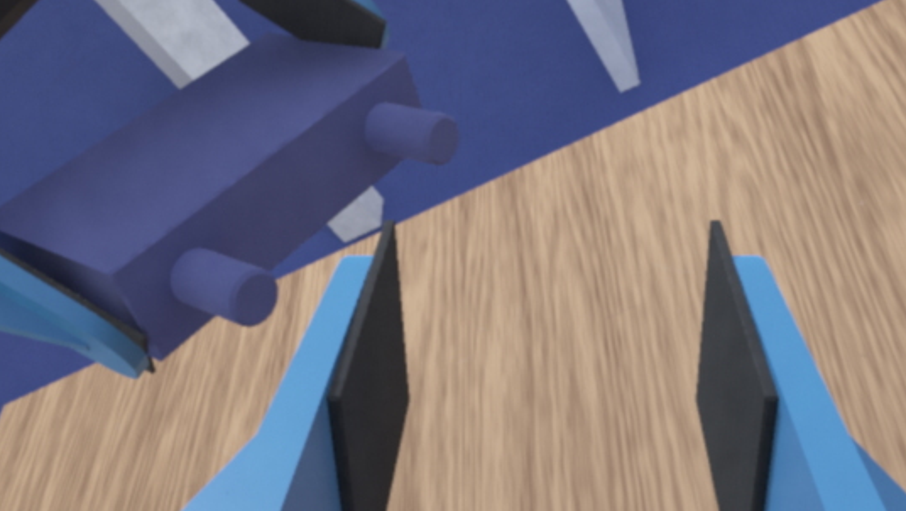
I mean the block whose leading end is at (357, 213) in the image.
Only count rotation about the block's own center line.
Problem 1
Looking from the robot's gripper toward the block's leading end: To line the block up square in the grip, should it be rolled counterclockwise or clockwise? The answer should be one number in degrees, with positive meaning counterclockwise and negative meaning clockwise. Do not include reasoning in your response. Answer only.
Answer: -15
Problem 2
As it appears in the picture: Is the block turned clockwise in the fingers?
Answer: Yes
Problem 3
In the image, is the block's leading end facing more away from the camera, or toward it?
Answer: Toward
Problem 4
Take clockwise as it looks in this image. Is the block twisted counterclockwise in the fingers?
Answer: No
